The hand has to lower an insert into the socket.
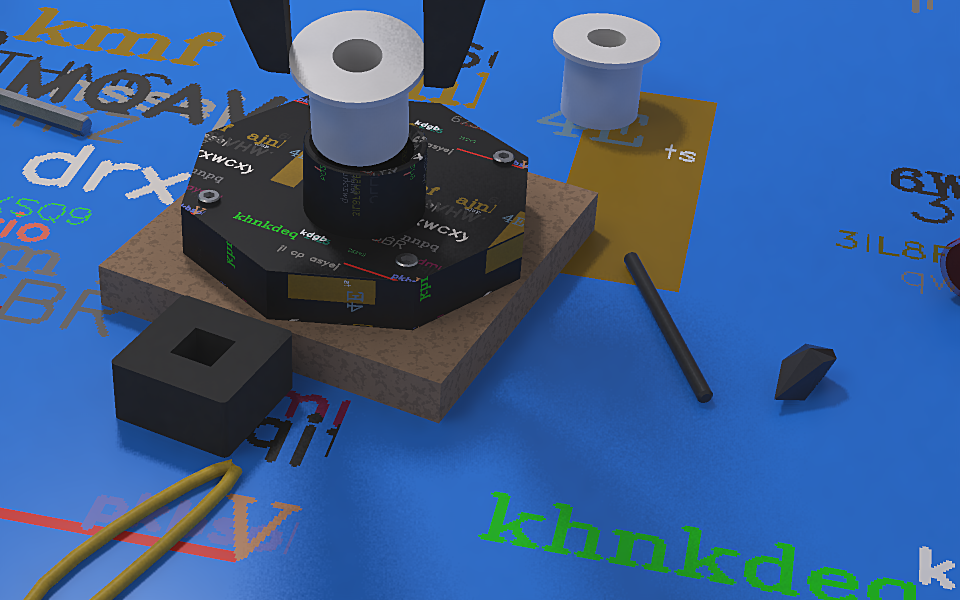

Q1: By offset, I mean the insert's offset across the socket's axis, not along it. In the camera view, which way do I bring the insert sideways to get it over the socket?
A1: To the right

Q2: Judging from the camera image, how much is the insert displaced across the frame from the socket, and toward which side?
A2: 1.5 mm toward the left

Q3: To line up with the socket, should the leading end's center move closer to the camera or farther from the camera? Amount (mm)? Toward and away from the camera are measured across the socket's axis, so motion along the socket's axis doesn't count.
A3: 2.5 mm farther

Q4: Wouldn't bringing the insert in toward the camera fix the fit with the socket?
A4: No

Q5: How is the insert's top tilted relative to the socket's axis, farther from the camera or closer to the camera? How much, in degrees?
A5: 14° closer

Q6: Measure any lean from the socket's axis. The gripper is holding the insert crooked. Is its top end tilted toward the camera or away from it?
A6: toward

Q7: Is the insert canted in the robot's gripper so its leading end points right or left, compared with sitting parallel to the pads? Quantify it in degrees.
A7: 0°

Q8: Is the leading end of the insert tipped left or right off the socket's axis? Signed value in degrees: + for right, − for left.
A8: 2
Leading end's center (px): x=360, y=131
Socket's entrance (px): x=365, y=141
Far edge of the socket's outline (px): x=366, y=116
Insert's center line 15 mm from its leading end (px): x=358, y=89
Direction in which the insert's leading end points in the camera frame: [-0.02, 0.65, 0.76]
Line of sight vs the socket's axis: 59°
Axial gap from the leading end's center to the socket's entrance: 4.3 mm
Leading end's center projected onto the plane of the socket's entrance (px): x=360, y=145
